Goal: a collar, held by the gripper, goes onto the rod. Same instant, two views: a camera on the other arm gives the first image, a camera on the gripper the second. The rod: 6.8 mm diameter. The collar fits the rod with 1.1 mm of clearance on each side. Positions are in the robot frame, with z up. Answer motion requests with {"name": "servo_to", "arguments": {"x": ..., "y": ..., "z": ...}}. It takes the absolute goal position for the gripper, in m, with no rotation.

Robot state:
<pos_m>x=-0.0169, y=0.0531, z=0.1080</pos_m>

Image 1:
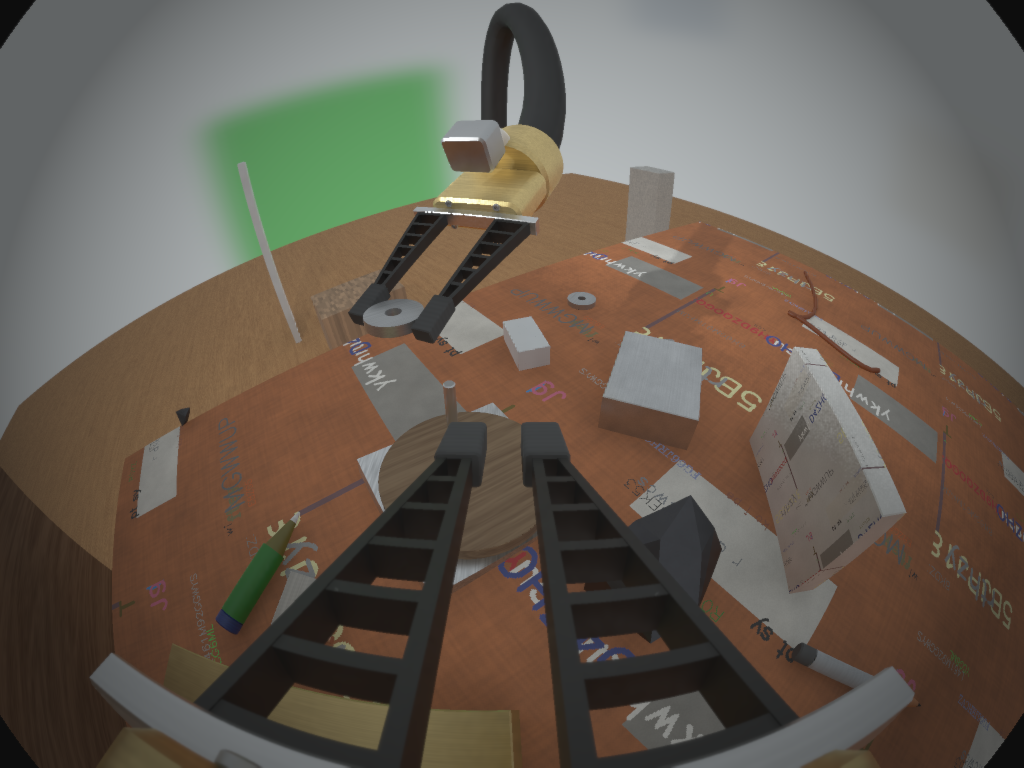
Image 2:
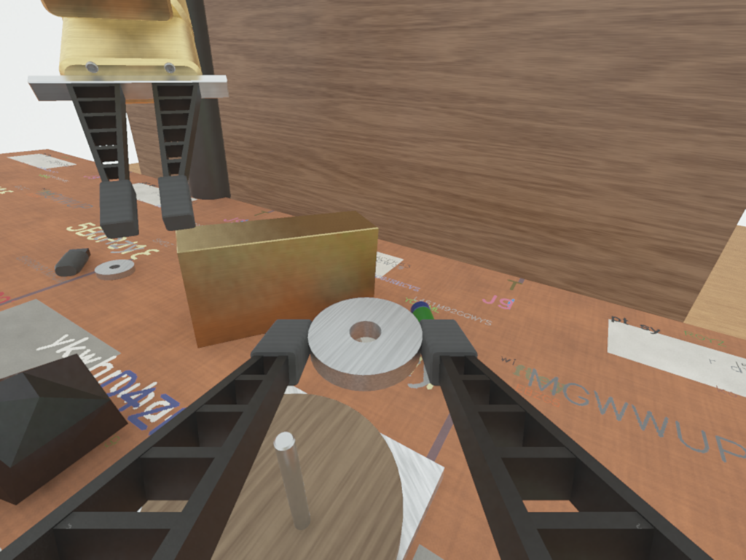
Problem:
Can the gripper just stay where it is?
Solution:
{"name": "servo_to", "arguments": {"x": -0.0169, "y": 0.0531, "z": 0.1080}}
